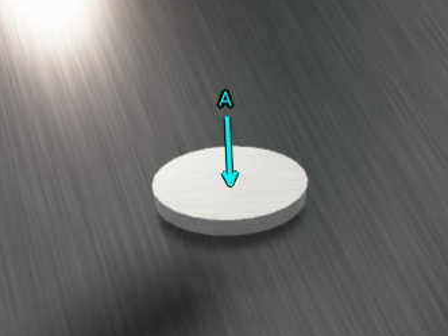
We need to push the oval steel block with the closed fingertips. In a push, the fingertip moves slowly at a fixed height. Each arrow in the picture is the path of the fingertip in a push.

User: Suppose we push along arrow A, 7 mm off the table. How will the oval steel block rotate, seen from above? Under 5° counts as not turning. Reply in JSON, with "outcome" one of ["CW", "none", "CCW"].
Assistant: {"outcome": "none"}
